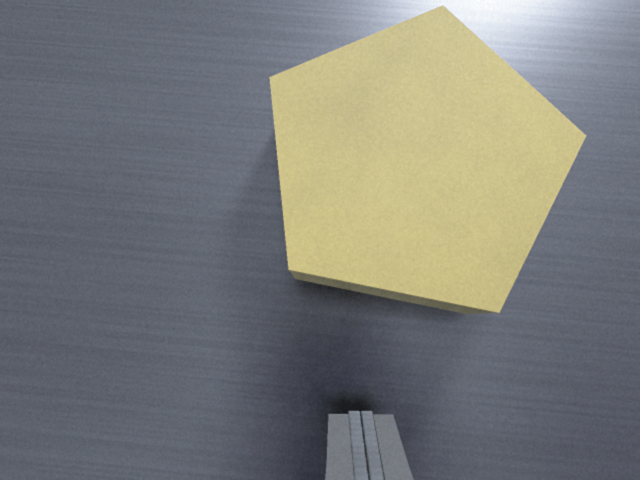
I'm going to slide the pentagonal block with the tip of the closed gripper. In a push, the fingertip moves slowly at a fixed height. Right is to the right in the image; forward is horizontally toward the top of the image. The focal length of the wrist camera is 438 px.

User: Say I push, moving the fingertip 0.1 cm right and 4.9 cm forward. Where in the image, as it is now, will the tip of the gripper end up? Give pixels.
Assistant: [360, 206]

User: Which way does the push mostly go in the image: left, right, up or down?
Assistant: up

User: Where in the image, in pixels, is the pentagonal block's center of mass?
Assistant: [407, 170]

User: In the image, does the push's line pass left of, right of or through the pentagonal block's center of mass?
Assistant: Left of it

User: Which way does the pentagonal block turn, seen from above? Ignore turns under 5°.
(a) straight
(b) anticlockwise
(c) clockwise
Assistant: c

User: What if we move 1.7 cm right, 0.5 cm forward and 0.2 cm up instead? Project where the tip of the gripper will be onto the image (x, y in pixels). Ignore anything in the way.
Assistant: [441, 415]
